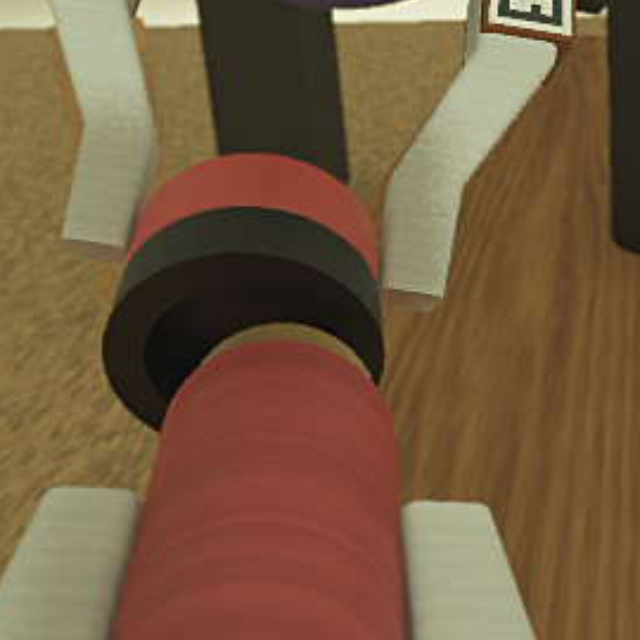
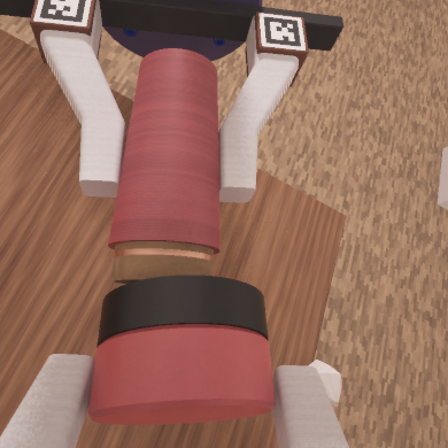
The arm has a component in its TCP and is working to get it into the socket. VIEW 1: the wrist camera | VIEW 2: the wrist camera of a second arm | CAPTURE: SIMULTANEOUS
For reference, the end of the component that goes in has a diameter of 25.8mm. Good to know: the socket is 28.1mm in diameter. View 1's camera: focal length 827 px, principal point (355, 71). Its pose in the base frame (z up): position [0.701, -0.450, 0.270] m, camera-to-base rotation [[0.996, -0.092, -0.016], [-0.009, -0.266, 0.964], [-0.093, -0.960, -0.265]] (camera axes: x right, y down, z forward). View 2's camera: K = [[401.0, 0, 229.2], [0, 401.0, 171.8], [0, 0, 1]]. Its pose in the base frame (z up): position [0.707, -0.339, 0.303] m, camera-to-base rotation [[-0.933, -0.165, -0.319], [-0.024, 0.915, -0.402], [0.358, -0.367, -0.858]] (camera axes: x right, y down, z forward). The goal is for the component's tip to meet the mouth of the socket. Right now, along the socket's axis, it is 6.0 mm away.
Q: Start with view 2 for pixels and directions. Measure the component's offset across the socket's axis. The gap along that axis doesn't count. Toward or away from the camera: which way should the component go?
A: Toward the camera
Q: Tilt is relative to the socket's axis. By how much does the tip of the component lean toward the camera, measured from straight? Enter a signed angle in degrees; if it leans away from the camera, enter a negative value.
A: -17°
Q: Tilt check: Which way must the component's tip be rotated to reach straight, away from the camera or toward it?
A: The tip must be rotated 17° toward the camera.
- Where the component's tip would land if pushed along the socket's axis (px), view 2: (161, 306)
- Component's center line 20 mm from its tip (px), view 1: (272, 511)
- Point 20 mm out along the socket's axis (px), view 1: (229, 492)
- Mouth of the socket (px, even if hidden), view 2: (185, 304)
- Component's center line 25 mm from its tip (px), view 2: (169, 191)
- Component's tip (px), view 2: (162, 283)
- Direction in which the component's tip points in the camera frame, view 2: [-0.03, 0.94, -0.33]
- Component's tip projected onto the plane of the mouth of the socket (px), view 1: (285, 371)
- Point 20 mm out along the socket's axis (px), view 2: (185, 232)
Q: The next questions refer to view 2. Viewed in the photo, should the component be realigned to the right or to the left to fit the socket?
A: Right
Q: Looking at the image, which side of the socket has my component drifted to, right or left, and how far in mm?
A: Left, 5.9 mm
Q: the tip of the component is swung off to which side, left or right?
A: left
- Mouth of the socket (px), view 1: (244, 362)
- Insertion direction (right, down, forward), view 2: [0.06, 0.81, -0.58]
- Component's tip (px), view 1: (283, 406)
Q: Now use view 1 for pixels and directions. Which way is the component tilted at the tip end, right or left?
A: Right
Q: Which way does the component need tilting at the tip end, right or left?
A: Left
